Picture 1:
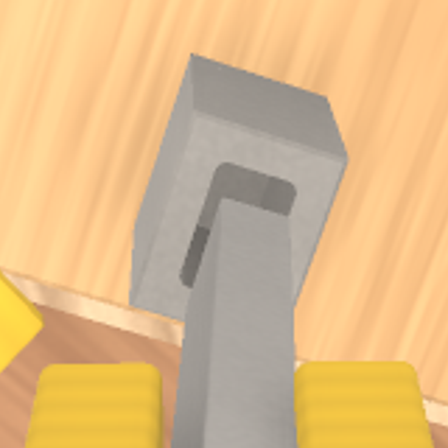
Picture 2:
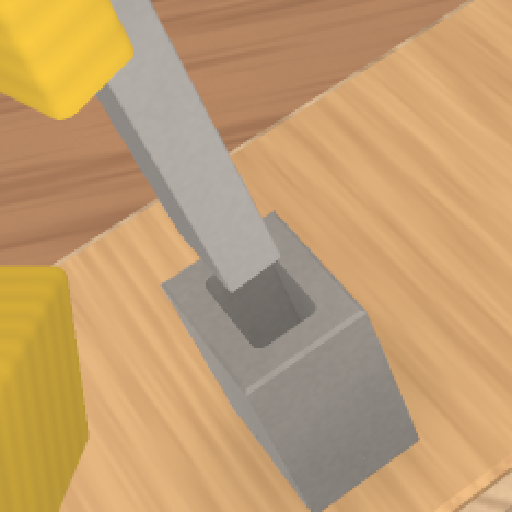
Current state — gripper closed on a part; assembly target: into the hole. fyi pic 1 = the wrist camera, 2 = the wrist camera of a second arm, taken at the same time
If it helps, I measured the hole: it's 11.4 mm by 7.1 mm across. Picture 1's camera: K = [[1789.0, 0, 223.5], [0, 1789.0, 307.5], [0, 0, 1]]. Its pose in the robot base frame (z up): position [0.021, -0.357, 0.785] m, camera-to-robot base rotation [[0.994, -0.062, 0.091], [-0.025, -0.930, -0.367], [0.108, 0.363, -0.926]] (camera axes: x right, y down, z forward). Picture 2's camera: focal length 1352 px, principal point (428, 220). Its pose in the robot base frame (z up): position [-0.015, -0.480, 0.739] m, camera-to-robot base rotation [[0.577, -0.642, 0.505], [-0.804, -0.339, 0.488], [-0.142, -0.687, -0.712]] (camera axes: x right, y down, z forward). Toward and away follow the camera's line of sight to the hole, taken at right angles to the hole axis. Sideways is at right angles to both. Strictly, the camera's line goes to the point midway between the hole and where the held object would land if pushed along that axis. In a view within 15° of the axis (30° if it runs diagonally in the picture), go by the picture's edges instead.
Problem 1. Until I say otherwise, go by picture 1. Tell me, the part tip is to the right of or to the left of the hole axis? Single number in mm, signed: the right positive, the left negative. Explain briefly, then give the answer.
Leading end at (237, 264), hole at (237, 234)
Gap along the axis ≈ 8.2 mm
Pushed straight in, it lands at (234, 233)
Its miss has a component of 3.3 px to the left
Scale that way ≈ 11.96 px/mm
Offset = 3.3 / 11.96 = 0.3 mm
Final answer: -0.3

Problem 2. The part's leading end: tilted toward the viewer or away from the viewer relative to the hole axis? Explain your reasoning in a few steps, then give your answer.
If it were straight, the part would be seen about 19° from end-on
It's seen about 20° from end-on
Its back end leans 20 - 19 = 1° away from the viewer, so its leading end points toward the viewer
Final answer: Toward

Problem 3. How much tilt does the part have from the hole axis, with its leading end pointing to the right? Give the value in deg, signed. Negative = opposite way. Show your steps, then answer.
Leading end at (237, 264)
30 mm back along its center line: (230, 427)
If it were straight, that would be at (253, 413)
The difference has a component of 24.2 px to the left
At about 15.72 px/mm, that's 24.2 / 15.72 = 1.5 mm
Its back end leans asin(1.5 / 30) = 3° that way, so its leading end points to the right
Final answer: 3
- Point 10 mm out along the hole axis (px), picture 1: (242, 273)
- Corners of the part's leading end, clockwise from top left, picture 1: (221, 196), (290, 217), (252, 329), (185, 310)
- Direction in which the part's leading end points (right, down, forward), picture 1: [0.02, -0.37, 0.93]
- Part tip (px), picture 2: (228, 243)
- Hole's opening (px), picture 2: (259, 295)
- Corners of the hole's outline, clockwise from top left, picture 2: (201, 282), (261, 242), (320, 309), (257, 352)
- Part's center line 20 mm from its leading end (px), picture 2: (146, 96)
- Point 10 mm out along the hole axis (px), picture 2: (225, 229)
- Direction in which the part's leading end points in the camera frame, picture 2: [0.21, 0.60, 0.77]
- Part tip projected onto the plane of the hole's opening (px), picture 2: (256, 297)

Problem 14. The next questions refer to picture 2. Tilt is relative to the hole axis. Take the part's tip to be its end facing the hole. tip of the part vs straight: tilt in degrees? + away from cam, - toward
+3°

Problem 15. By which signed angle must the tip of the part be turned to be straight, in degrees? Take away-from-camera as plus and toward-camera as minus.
-3°
